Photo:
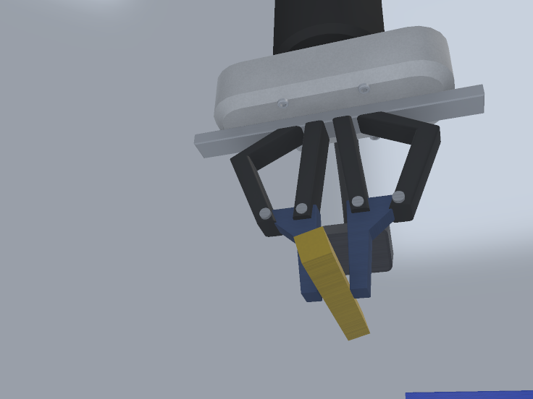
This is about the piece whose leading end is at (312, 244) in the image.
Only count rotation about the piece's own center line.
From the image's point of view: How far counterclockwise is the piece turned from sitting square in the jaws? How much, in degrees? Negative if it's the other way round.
16
